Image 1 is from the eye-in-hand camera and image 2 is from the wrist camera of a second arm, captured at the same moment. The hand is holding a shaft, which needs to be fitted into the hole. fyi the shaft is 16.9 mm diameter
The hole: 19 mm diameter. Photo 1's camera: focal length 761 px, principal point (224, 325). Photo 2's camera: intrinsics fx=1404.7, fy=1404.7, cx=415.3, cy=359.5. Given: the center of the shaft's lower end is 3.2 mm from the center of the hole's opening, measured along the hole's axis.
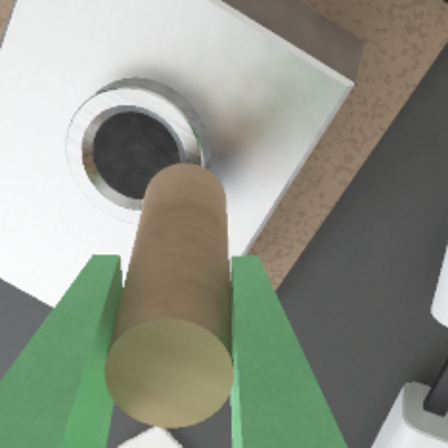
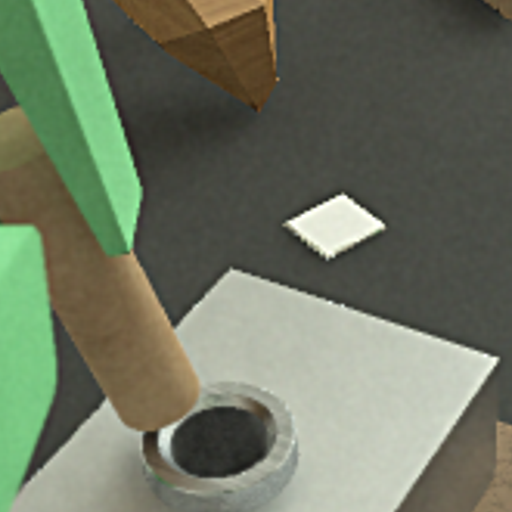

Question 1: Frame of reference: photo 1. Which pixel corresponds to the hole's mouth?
(133, 159)

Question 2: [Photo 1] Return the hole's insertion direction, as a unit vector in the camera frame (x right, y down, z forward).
[0.20, -0.53, 0.83]

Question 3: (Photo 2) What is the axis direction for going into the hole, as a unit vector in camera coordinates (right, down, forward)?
[0.02, 0.73, 0.69]

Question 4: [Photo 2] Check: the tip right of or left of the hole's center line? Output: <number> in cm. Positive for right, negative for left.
-0.97

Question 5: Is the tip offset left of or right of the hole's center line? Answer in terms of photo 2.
Left

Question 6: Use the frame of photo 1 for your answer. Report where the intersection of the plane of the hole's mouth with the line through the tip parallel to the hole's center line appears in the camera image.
(189, 197)

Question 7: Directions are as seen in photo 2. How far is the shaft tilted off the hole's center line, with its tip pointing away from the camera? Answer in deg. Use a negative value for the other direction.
0

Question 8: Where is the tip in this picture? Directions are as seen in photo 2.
(159, 397)

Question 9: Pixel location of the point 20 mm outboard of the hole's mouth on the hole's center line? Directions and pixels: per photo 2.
(205, 358)

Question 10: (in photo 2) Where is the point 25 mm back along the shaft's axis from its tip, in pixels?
(109, 308)

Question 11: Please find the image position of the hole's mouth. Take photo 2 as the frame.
(218, 434)

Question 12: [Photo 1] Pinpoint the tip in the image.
(185, 203)

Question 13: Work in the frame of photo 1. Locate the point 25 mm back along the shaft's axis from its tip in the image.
(180, 252)

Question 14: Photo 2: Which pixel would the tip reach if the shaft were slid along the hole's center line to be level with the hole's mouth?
(161, 409)

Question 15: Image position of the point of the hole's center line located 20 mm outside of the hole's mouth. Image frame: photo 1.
(100, 197)

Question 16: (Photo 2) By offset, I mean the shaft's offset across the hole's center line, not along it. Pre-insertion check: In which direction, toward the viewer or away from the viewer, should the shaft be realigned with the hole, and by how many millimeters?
Toward the viewer, 9.8 mm
